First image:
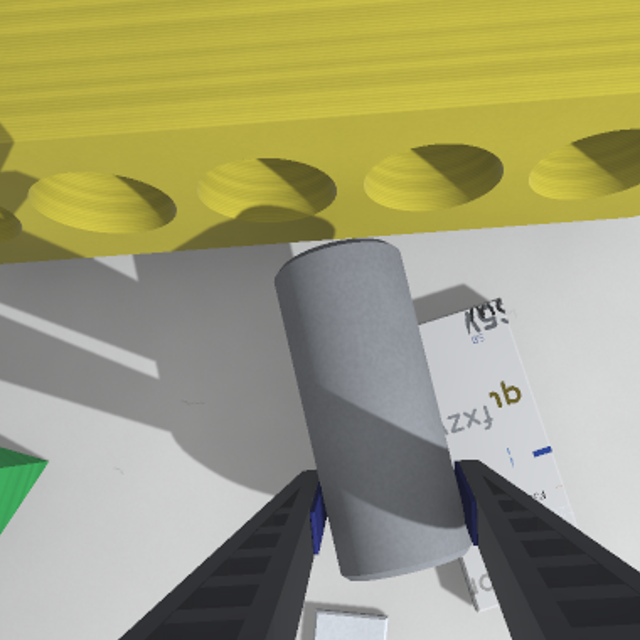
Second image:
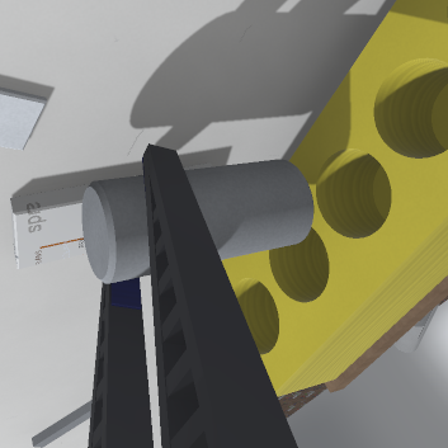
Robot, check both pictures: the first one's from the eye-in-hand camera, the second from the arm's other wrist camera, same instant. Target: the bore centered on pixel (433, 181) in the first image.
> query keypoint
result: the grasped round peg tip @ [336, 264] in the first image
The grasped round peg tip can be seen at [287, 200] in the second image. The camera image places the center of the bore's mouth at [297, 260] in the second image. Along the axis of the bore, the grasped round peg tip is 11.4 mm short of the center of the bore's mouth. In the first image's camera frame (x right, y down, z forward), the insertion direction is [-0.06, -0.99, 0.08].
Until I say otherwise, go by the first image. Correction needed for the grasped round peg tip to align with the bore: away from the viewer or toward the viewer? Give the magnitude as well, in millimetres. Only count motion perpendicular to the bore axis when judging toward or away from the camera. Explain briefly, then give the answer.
The first image: tip at [336, 264], bore at [433, 181]
The second image: tip at [287, 200], bore at [297, 260]
Let g be the gap along the axis, d the offset away from the first image's camera, and s the offset to the right in the first image
s ≈ -19.4 mm
In the first image it looks 13.0 mm out along the axis: 0.9 g + 0.43 d + 0.04 s = 13.0
In the second image it looks -17.4 mm across the axis (down is positive): -0.83 d + 0.56 s = -17.4
Solving: g = 11.5 mm, d = 7.9 mm
Final answer: 7.9 mm toward
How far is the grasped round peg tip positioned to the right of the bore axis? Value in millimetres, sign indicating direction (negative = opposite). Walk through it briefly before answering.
Tip at [336, 264], bore at [433, 181]
Gap along the axis ≈ 11.4 mm
Pushed straight in, it lands at [333, 207]
Its miss has a component of 101.5 px to the left
Scale that way ≈ 5.23 px/mm
Offset = 101.5 / 5.23 = 19.4 mm
Final answer: -19.4
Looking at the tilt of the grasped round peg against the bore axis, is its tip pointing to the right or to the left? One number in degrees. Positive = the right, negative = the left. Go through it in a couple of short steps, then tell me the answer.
Tip at [336, 264]
50 mm back along its center line: [395, 512]
If it were straight, that would be at [351, 519]
The difference has a component of 43.7 px to the right
At about 5.24 px/mm, that's 43.7 / 5.24 = 8.3 mm
Its rear end leans asin(8.3 / 50) = 10° that way, so its tip points to the left
Final answer: -10
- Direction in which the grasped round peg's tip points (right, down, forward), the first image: [-0.23, -0.97, 0.08]
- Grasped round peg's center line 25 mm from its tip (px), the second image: [215, 212]
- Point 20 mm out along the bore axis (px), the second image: [249, 265]
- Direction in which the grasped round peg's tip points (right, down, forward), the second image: [0.91, -0.07, 0.41]
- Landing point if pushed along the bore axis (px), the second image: [313, 200]
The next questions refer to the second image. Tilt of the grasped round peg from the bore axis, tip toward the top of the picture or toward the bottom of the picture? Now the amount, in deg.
6 deg up
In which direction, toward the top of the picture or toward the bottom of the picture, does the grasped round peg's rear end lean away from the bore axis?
Down
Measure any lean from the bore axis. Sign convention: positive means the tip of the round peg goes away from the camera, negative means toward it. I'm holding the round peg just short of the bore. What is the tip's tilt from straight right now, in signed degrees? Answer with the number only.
-8
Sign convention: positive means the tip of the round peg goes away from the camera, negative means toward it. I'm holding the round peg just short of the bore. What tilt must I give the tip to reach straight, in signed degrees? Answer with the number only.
8
